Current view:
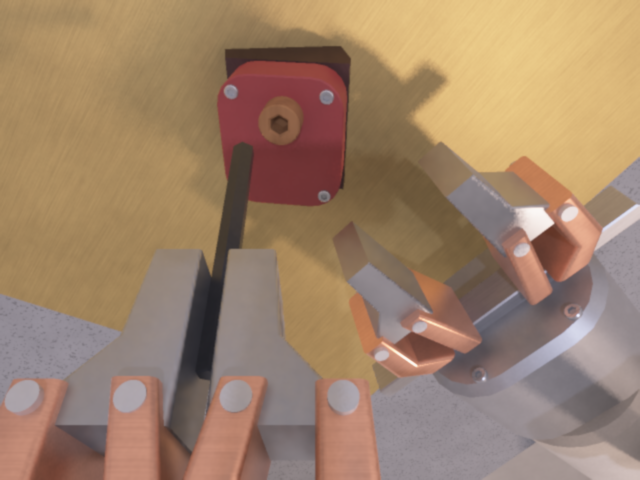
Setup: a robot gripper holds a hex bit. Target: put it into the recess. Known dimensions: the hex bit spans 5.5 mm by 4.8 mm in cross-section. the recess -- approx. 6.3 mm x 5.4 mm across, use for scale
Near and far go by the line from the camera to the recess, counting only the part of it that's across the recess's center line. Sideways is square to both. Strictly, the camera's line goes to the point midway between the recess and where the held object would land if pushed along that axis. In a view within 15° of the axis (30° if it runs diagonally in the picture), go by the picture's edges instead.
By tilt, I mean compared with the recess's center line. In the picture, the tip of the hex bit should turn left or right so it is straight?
right

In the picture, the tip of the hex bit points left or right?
left

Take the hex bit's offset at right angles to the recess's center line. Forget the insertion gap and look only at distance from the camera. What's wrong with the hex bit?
Too close to the camera.

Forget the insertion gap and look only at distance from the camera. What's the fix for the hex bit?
Move it away from the camera.

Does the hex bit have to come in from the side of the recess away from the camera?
No

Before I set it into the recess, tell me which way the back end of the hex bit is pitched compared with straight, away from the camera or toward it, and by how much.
Away from the camera by 11.2°

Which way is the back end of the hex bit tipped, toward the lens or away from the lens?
Away from the lens

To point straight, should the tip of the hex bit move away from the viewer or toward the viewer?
away

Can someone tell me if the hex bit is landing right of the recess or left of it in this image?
It's landing left of it.

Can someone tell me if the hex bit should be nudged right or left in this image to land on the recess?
It should be nudged right.
